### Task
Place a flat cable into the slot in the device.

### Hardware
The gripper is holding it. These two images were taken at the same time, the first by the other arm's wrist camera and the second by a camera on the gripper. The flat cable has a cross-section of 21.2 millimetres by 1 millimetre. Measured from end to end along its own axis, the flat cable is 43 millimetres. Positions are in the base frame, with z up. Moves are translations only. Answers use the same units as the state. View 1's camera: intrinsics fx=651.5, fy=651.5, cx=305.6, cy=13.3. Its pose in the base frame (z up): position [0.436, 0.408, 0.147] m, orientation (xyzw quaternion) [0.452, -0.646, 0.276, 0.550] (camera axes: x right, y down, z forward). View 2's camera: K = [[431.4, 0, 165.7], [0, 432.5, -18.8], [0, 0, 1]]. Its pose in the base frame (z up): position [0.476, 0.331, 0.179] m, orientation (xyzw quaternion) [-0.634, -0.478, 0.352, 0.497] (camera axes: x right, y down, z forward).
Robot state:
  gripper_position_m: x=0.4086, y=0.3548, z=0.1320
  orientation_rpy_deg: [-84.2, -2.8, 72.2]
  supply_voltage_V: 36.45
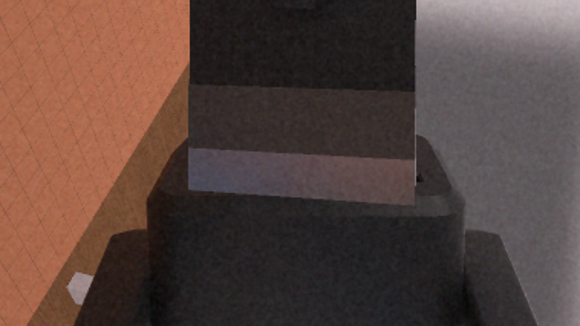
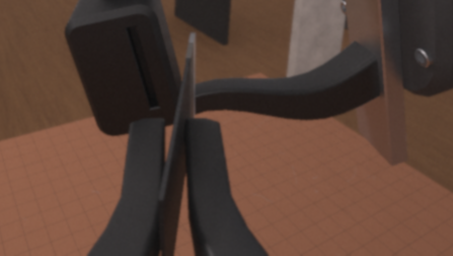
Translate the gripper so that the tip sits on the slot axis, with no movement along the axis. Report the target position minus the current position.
x=-0.0036, y=-0.0109, z=-0.0010
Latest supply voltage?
36.45 V
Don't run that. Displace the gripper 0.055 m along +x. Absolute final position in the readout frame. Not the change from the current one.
x=0.4636, y=0.3548, z=0.1320
